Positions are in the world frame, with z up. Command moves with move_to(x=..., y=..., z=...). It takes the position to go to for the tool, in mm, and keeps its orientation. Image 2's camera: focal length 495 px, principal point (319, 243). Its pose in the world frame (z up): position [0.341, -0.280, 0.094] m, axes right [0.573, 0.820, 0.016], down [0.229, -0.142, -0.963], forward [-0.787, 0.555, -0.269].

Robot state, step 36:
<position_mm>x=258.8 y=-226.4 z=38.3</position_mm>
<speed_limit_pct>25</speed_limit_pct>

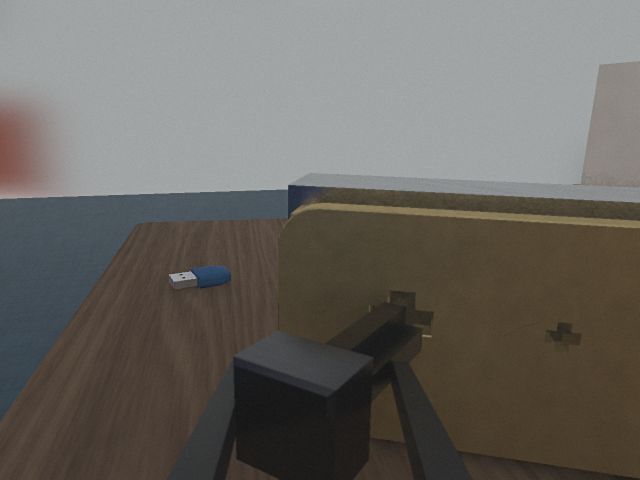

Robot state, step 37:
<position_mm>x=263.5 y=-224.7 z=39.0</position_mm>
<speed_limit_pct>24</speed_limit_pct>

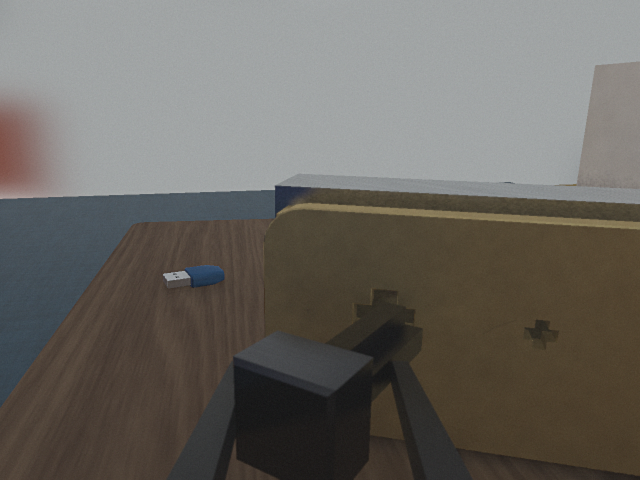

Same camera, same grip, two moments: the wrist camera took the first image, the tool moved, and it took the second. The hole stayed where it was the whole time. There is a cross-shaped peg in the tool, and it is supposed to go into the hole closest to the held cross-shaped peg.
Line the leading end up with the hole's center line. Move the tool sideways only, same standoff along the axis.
move_to(x=261.1, y=-226.9, z=39.7)
